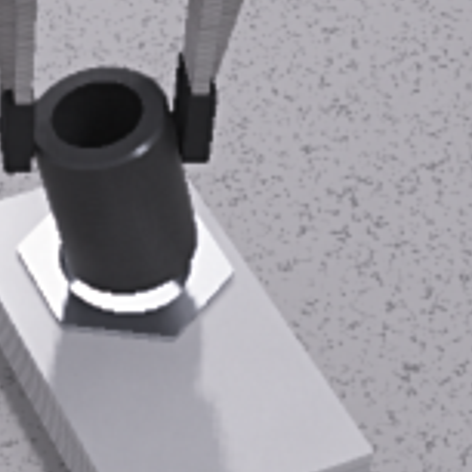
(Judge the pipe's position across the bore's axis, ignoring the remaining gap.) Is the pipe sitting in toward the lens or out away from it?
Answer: in
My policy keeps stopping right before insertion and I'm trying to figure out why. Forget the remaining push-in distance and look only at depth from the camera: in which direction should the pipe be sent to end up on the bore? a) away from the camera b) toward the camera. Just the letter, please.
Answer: a
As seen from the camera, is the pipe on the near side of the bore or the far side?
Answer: near
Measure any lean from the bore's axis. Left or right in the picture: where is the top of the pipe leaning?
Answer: Left
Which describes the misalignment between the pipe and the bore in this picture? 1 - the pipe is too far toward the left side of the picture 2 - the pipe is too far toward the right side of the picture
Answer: 2
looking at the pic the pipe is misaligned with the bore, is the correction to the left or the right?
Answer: to the left
